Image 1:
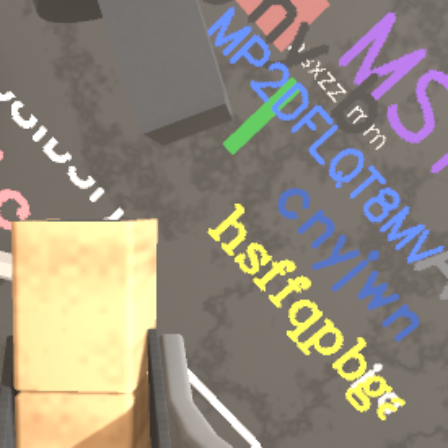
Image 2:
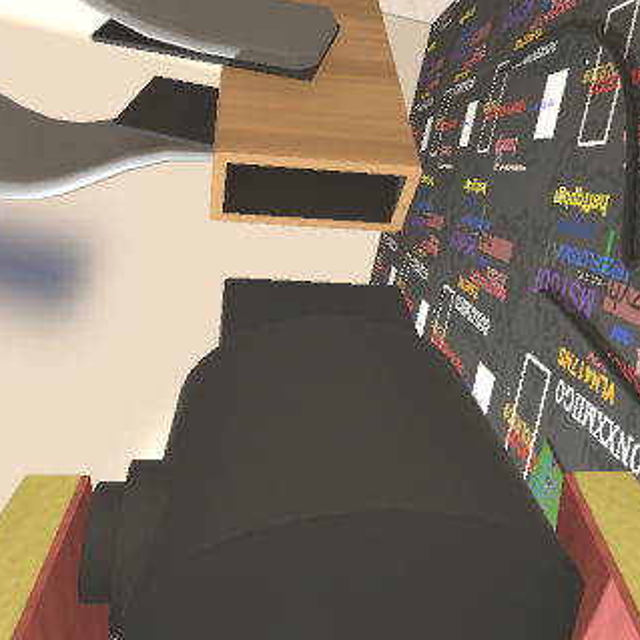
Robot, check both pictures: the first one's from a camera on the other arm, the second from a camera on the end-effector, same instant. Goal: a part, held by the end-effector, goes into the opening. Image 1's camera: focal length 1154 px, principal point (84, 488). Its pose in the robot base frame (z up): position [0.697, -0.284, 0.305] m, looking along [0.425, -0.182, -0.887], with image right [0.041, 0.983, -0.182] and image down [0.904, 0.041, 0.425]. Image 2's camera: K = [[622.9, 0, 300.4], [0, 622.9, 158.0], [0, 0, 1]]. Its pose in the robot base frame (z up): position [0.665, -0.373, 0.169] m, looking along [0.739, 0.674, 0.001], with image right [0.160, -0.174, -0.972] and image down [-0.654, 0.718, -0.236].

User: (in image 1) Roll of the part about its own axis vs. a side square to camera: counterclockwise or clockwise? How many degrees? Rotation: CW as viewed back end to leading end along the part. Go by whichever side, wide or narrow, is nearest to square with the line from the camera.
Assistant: clockwise, 3°

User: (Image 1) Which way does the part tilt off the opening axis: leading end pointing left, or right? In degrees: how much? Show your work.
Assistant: Leading end at (191, 126)
10 mm back along its center line: (165, 42)
If it were straight, that would be at (192, 36)
The difference has a component of 27.6 px left
At about 8.58 px/mm, that's 27.6 / 8.58 = 3.2 mm
Its back end leans asin(3.2 / 10) = 19° that way, so its leading end points right
So: right, 19°

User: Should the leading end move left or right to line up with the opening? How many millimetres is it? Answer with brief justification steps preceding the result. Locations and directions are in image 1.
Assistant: Leading end at (191, 126), opening at (90, 220)
Gap along the axis ≈ 10.8 mm
Pushed straight in, it lands at (189, 219)
Its miss has a component of 99.5 px right
Scale that way ≈ 8.25 px/mm
Offset = 99.5 / 8.25 = 12.1 mm
So: left, 12.1 mm

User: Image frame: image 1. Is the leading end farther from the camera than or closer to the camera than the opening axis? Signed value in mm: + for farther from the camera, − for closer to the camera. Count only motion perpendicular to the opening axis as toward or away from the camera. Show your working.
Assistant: Image 1: leading end at (191, 126), opening at (90, 220)
Image 2: leading end at (309, 308), opening at (313, 194)
Let g be the gap along the axis, d the offset away from image 1's camera, and s the offset to the right in image 1
s ≈ 12.1 mm
In image 1 it looks 10.8 mm out along the axis: 1.0 g + 0.01 d = 10.8
In image 2 it looks -1.8 mm across the axis (right is positive): 1.0 d - 0.1 s = -1.8
Solving: g = 10.8 mm, d = -0.6 mm
So: -0.6

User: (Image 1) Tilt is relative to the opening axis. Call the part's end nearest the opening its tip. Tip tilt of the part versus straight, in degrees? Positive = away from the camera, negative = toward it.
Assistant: -2°

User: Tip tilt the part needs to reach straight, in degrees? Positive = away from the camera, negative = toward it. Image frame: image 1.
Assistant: +2°
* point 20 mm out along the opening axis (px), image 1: (89, 45)
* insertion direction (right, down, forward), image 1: [0.00, 0.97, 0.24]
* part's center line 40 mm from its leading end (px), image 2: (357, 612)
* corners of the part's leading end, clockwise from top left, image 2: (228, 277), (395, 285), (383, 337), (223, 331)
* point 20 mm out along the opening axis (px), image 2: (322, 319)
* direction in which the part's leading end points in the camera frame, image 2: [-0.09, -0.42, 0.90]
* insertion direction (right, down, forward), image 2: [-0.04, -0.69, 0.72]
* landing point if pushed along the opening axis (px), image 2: (305, 248)
